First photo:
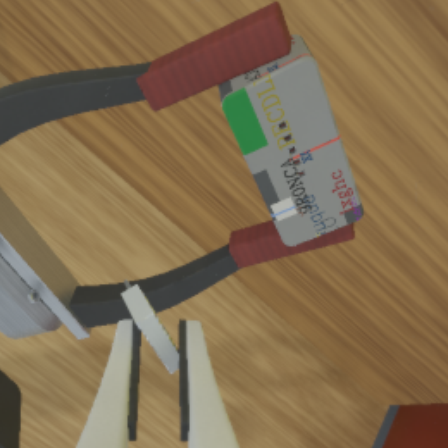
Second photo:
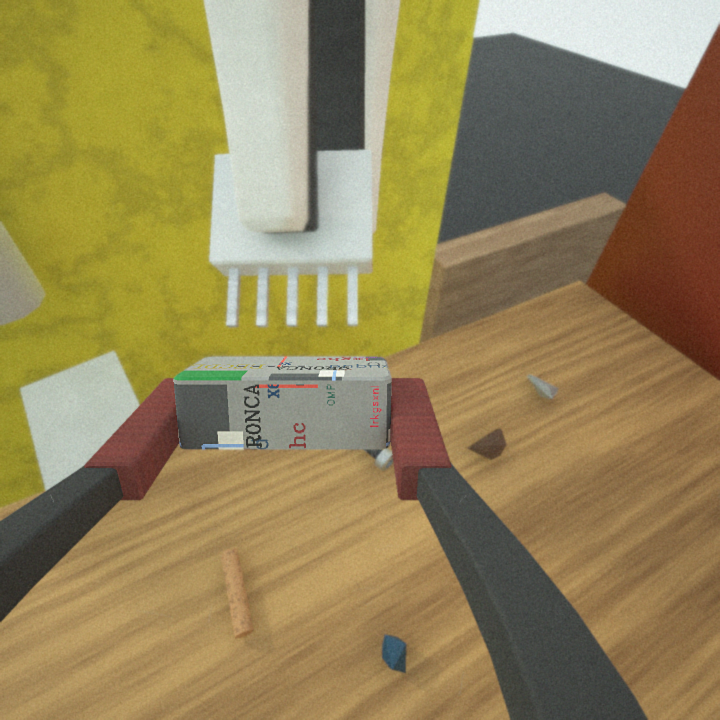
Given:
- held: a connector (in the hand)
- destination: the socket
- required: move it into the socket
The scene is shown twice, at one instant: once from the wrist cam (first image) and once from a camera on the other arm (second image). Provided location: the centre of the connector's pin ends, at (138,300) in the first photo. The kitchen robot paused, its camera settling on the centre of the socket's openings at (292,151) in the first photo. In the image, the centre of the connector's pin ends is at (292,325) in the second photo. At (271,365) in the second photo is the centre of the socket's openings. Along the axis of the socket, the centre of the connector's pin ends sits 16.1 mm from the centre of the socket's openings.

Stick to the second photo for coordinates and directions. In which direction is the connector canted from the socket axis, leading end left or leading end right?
left
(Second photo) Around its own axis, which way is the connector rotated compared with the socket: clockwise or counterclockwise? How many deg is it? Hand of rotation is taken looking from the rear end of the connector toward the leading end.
clockwise, 3 degrees
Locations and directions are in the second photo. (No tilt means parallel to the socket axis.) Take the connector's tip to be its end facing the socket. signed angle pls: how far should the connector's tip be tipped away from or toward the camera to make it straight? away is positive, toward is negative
+20°
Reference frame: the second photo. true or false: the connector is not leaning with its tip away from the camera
true
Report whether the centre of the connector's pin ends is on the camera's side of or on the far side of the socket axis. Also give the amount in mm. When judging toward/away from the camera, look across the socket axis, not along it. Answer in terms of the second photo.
camera's side, 50 mm
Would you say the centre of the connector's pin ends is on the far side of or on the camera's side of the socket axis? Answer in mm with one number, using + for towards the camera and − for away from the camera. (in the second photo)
50
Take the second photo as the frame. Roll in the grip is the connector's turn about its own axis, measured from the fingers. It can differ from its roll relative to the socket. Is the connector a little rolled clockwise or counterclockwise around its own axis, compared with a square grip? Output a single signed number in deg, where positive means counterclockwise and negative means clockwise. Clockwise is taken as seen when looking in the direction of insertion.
27
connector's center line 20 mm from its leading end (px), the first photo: (161,343)
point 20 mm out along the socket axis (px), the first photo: (308,195)
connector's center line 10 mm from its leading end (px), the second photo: (294,243)
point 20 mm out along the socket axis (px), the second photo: (267,278)
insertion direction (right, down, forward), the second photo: [0.00, 0.98, 0.21]
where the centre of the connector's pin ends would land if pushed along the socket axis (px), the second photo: (296,455)
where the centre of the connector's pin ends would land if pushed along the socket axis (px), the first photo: (140,262)
